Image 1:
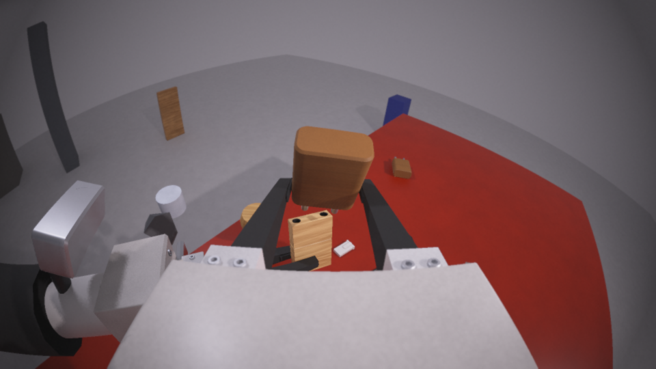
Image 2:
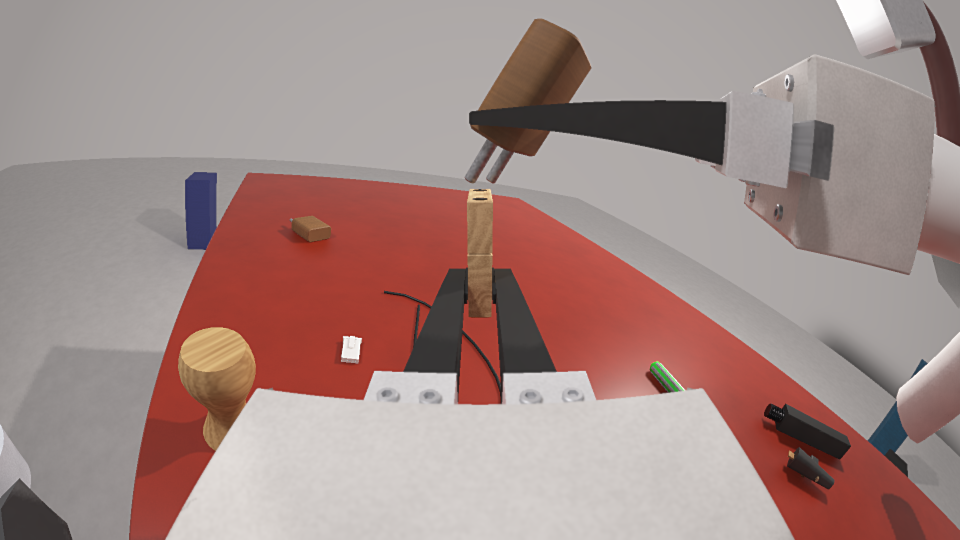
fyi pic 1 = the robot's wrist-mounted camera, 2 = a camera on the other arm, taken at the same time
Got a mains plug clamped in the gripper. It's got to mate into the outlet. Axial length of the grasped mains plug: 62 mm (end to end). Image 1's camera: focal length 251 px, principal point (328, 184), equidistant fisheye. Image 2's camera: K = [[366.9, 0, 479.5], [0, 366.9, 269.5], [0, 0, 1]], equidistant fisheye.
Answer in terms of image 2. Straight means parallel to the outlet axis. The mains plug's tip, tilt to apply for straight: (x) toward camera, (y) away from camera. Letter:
x

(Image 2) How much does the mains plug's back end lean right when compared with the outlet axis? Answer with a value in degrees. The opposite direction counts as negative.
30

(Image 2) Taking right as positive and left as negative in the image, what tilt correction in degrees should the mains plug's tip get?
30°

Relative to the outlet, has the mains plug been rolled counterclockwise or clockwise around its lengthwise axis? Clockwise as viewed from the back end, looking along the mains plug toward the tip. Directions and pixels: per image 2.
clockwise

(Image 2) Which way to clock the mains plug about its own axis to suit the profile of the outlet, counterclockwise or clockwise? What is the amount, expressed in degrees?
counterclockwise, 27°

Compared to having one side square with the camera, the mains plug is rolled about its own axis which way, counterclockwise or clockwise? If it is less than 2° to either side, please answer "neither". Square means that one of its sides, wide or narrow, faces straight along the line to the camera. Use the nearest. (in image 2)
clockwise

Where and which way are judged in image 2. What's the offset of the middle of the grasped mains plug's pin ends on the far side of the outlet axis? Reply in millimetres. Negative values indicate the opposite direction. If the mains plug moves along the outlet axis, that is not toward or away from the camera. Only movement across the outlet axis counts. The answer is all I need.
6
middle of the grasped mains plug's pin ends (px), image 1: (319, 209)
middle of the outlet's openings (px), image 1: (310, 217)
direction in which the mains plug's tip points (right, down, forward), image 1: [-0.14, 0.57, 0.81]
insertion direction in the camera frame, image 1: [-0.02, 0.91, 0.42]
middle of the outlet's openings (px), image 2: (480, 194)
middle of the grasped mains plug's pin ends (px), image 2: (480, 181)
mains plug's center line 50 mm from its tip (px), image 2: (550, 68)
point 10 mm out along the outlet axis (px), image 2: (480, 167)
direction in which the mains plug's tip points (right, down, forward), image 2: [-0.50, 0.76, 0.42]
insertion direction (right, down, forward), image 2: [0.00, 0.93, 0.37]
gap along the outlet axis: 4 mm
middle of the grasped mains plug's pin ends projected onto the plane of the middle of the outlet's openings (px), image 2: (480, 191)
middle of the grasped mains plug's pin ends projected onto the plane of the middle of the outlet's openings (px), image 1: (319, 215)
